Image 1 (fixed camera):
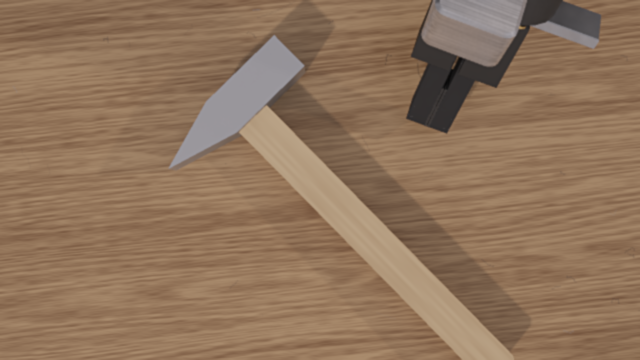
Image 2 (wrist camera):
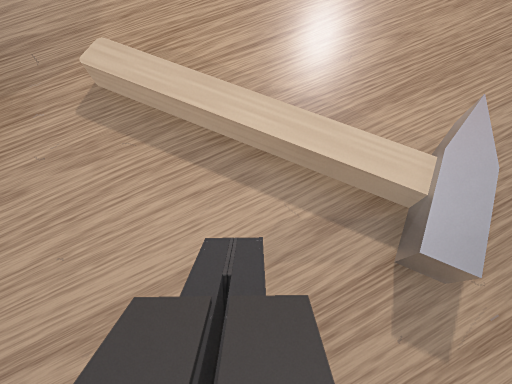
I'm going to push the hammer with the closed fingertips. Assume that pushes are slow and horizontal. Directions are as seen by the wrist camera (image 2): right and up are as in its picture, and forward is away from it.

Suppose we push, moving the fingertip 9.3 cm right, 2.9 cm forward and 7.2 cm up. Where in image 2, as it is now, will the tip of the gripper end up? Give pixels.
[415, 107]

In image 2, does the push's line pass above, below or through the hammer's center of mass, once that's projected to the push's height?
Above it

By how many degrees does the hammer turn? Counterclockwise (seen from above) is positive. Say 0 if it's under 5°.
-64
